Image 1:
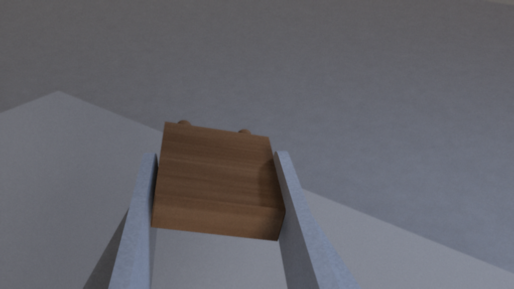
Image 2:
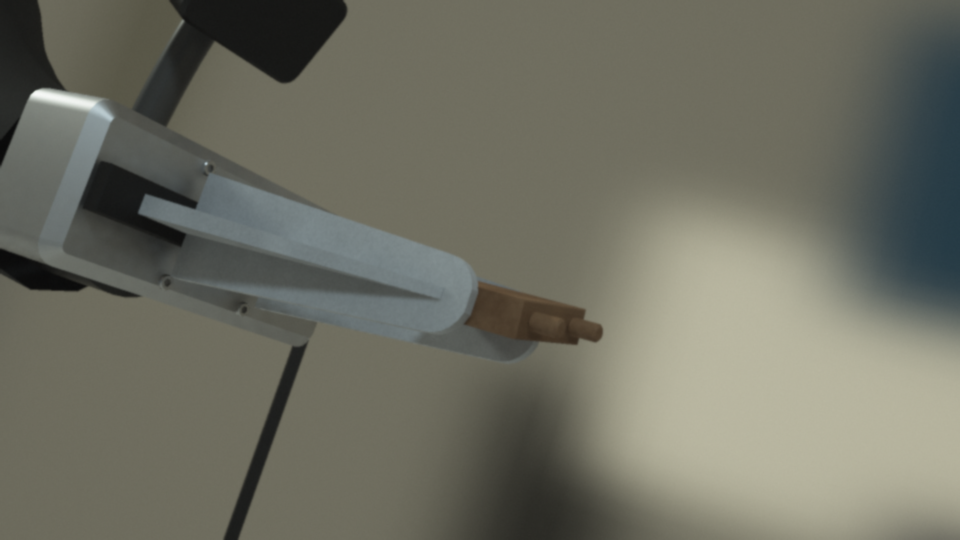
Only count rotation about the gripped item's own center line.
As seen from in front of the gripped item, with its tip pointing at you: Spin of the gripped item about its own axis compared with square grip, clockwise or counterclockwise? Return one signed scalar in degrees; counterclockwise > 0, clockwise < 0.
10.1
